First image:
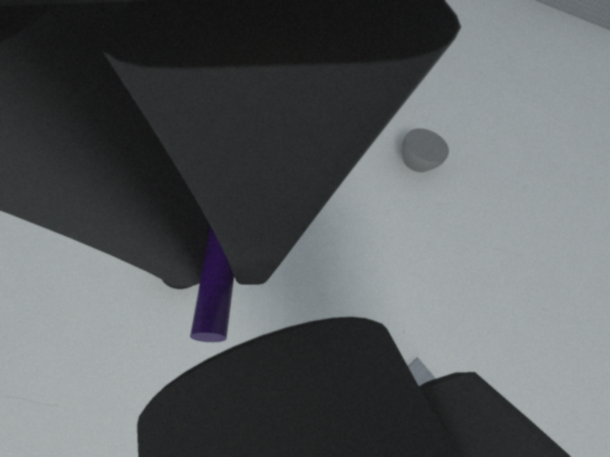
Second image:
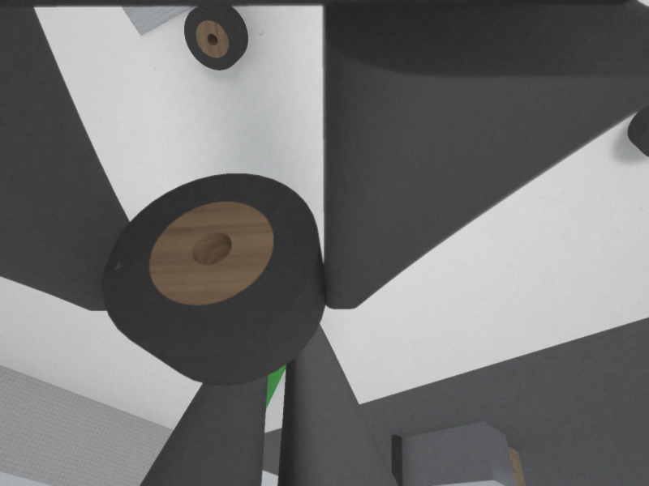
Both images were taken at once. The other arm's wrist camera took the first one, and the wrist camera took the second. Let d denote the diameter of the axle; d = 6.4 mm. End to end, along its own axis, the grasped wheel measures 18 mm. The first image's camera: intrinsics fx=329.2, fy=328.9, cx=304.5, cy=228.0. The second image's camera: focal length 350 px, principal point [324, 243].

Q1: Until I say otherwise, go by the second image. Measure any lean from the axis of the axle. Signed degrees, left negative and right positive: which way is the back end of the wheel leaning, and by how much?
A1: -19°

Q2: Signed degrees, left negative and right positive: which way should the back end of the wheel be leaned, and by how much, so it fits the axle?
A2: +19°

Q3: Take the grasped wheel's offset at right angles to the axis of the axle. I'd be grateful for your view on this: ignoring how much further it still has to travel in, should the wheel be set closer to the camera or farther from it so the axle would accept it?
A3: farther

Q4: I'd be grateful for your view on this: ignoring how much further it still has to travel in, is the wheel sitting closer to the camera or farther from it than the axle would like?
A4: closer

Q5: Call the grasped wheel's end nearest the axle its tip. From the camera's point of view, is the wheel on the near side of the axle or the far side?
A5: The near side.

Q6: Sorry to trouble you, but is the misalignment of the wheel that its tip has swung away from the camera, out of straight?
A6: Yes

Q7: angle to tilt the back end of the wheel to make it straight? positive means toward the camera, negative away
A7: -9°

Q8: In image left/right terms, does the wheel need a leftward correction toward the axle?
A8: No

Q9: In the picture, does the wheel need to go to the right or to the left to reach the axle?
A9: It needs to go to the right.
